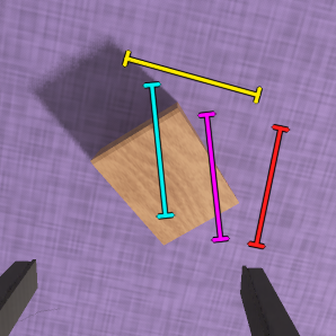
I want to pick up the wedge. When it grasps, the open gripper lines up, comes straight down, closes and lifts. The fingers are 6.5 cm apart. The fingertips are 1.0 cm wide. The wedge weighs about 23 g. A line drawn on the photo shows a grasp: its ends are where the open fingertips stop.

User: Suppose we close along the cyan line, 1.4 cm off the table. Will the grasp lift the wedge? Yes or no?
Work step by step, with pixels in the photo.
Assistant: Open fingertips: [151, 84] and [165, 215]
Way in: clear.
The fingers overlap it by 0.9 cm from their tips.
They meet a corner or a slope.
That's too steep for friction to hold.
Answer: No
